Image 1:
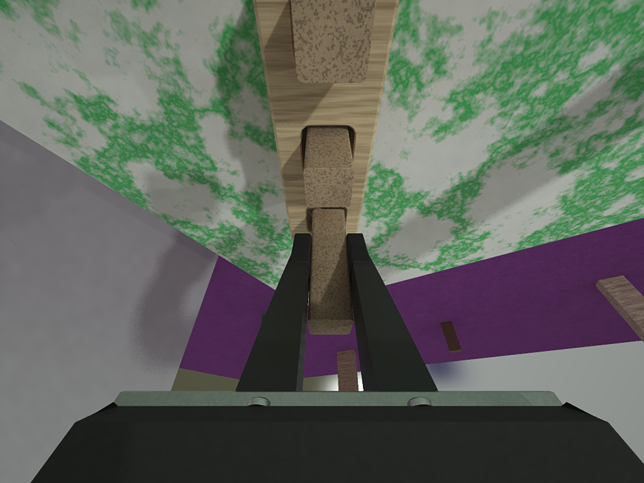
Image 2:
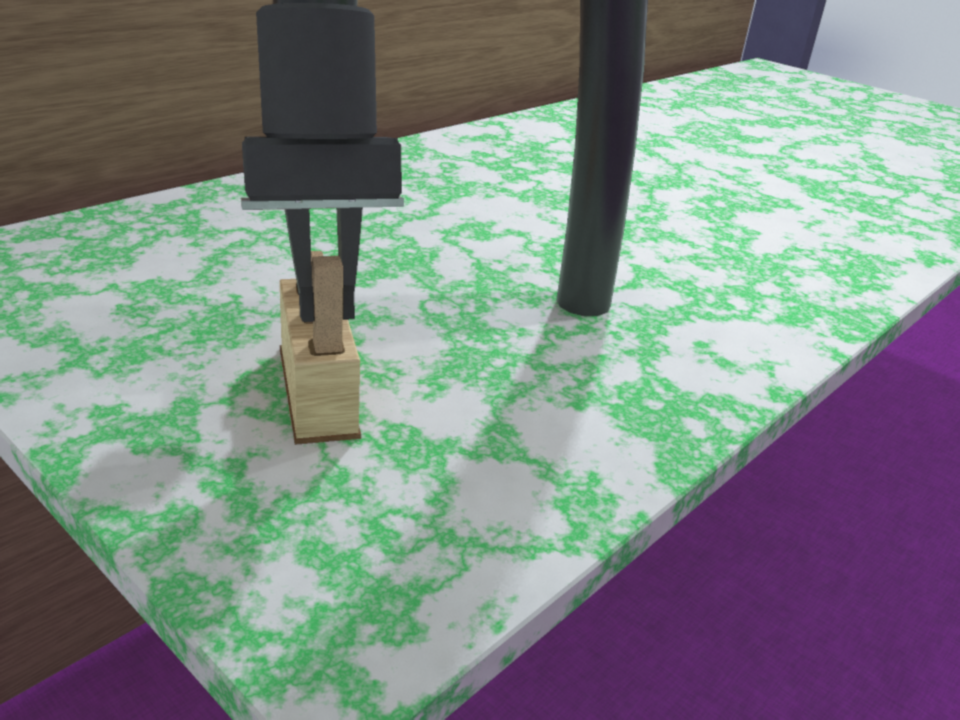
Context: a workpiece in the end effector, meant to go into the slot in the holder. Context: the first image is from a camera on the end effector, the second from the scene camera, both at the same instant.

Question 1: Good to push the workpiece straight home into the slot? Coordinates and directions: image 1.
Yes. It's lined up and straight, so slide it straight in.

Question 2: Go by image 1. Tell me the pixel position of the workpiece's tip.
(328, 220)

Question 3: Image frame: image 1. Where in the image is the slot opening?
(326, 220)

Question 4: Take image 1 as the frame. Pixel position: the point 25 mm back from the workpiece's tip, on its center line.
(328, 253)

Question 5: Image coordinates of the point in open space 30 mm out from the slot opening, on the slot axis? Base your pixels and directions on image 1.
(326, 261)

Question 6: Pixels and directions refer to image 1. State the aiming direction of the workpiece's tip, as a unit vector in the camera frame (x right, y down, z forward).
[0.00, -0.77, 0.64]

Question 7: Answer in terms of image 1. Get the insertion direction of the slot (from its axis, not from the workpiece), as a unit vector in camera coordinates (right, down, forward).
[0.00, -0.77, 0.64]

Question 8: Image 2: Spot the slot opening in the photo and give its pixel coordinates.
(325, 346)

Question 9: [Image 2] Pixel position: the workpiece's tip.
(327, 345)

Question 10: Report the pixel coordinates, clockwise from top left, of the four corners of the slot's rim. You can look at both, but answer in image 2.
(307, 338), (340, 336), (345, 353), (310, 355)

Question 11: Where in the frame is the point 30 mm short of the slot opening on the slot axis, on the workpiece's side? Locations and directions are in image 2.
(325, 308)

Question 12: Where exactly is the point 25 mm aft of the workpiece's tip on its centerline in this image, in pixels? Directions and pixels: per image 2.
(327, 314)

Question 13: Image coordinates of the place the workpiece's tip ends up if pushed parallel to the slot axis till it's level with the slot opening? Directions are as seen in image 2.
(327, 345)

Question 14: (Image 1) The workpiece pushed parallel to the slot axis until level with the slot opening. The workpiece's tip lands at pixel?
(328, 220)
